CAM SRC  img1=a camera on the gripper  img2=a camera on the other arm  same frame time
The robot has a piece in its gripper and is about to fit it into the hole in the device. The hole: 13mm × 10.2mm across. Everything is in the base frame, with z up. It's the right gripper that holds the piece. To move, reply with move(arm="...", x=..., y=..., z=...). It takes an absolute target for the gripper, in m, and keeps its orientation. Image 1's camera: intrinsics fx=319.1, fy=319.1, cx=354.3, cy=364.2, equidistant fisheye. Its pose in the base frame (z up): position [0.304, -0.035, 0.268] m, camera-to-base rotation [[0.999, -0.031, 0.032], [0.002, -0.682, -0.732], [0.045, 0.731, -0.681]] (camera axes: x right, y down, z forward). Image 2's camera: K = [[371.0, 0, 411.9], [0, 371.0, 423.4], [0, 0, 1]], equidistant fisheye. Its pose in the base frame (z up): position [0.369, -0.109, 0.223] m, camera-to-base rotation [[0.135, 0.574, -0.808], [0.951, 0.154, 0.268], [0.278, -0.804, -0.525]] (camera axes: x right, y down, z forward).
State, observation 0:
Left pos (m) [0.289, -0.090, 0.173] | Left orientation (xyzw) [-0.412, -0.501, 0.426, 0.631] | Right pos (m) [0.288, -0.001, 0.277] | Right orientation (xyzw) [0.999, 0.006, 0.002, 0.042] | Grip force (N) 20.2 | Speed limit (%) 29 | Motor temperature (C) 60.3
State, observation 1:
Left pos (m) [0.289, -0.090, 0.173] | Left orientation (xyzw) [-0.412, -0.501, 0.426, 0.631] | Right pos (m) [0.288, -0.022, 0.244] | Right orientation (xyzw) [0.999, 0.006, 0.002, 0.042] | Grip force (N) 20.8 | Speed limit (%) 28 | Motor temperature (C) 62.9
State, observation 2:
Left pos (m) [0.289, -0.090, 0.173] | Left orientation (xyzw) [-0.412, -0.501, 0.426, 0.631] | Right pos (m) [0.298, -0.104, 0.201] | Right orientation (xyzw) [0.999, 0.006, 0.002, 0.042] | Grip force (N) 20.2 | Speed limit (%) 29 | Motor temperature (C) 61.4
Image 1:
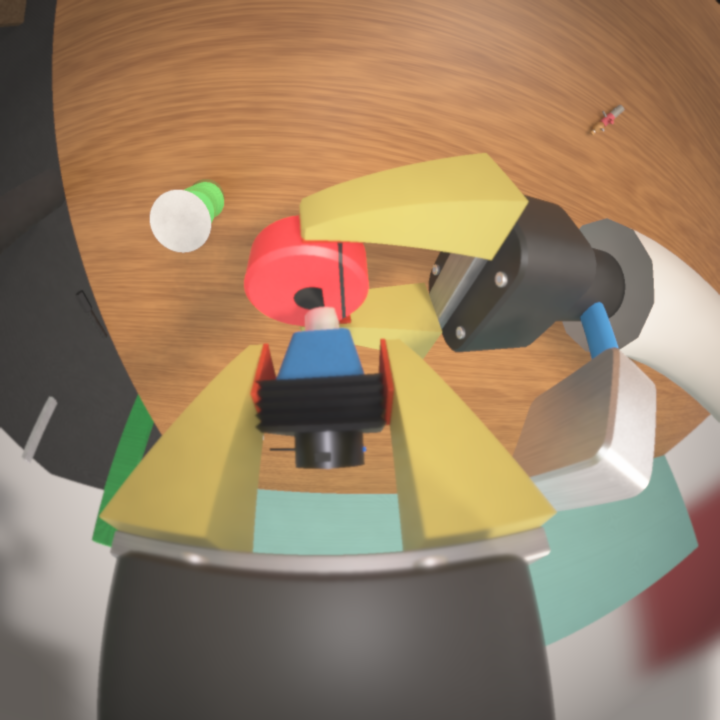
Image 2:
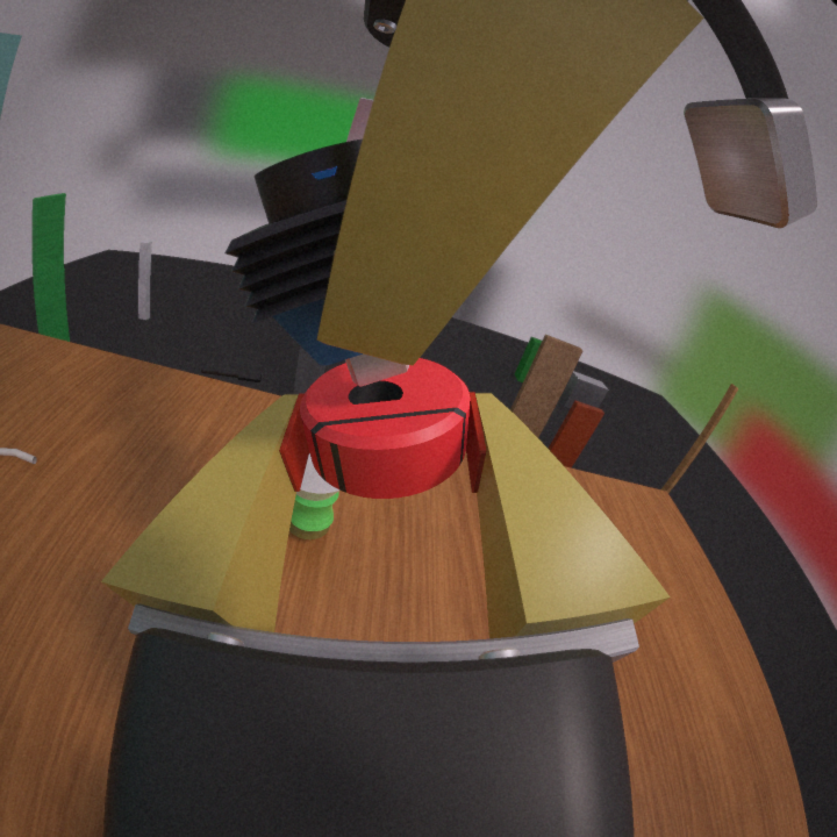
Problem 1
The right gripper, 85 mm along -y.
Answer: move(arm="right", x=0.298, y=-0.189, z=0.201)
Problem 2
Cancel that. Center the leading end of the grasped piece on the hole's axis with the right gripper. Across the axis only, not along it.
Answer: move(arm="right", x=0.294, y=-0.105, z=0.201)
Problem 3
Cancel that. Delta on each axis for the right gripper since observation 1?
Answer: [0.010, -0.082, -0.043]
